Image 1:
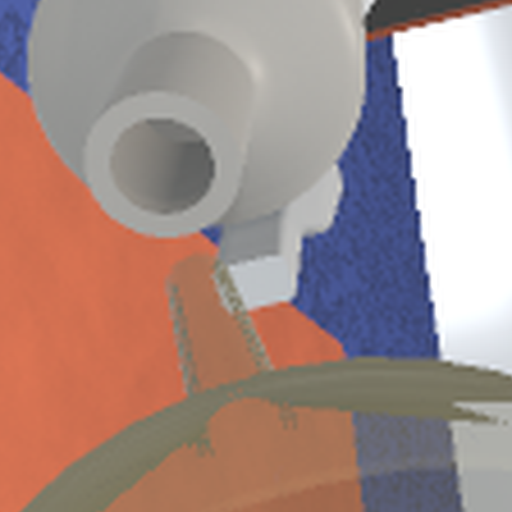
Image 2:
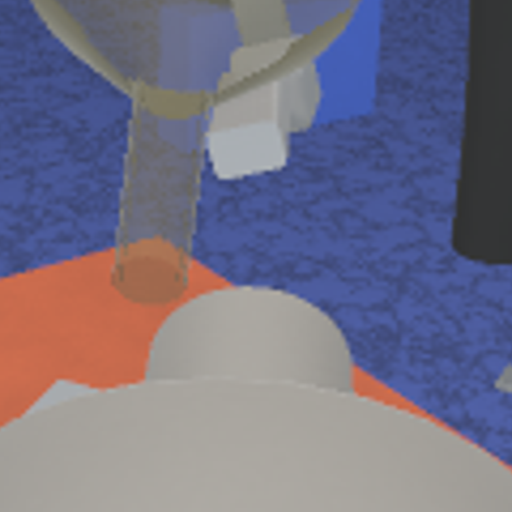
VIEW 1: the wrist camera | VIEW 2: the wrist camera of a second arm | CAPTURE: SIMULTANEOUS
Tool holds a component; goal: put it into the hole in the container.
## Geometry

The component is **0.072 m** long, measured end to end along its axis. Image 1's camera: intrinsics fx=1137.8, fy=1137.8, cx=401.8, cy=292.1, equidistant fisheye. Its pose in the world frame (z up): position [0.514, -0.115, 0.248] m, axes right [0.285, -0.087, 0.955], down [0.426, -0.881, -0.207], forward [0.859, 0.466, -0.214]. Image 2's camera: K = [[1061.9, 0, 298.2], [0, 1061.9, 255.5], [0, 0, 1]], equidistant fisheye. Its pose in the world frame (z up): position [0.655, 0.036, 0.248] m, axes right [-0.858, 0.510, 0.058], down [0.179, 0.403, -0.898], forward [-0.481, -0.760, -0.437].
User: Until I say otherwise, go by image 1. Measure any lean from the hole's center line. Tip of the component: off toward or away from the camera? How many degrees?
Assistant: Away, 8°
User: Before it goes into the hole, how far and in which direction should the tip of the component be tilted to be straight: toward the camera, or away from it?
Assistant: 8° toward the camera
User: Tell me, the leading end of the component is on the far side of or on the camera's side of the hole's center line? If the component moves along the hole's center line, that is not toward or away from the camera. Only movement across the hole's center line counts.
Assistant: Far side
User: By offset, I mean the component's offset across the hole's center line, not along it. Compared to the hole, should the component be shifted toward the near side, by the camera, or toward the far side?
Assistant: Toward the near side, 8 mm.
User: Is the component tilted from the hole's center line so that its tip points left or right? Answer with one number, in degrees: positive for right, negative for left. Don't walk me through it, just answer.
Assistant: -13
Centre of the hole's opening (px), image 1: (162, 166)
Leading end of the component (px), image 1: (199, 283)
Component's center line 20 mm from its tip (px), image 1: (226, 372)
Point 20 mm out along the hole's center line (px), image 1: (135, 247)
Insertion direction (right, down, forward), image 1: [-0.05, -0.52, 0.85]
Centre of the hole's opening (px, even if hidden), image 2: (250, 370)
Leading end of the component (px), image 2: (149, 281)
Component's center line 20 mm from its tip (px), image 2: (165, 150)
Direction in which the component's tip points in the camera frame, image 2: [0.01, 0.74, -0.68]
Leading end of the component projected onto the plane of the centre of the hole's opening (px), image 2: (135, 348)
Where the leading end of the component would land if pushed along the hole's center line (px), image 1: (208, 237)
